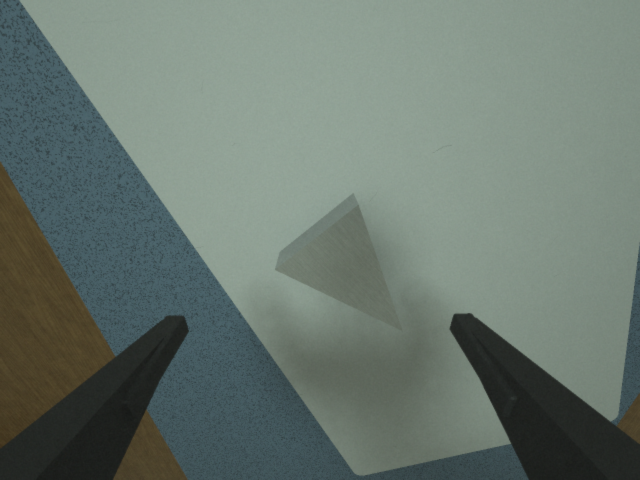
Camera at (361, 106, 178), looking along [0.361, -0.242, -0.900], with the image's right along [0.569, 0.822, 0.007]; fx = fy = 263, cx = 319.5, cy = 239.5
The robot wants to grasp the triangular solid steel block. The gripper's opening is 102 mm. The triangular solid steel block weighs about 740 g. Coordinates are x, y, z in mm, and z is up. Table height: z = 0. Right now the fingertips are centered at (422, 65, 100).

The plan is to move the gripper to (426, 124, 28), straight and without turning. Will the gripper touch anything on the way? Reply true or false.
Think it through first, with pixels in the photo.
Path of the gripper's tip: (319, 322) to (406, 194)
Height above the table: 100 mm to 28 mm
Nothing is in the way.
Answer: false

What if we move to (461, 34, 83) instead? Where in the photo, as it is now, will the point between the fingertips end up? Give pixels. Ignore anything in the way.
(313, 373)

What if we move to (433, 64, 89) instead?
(331, 322)
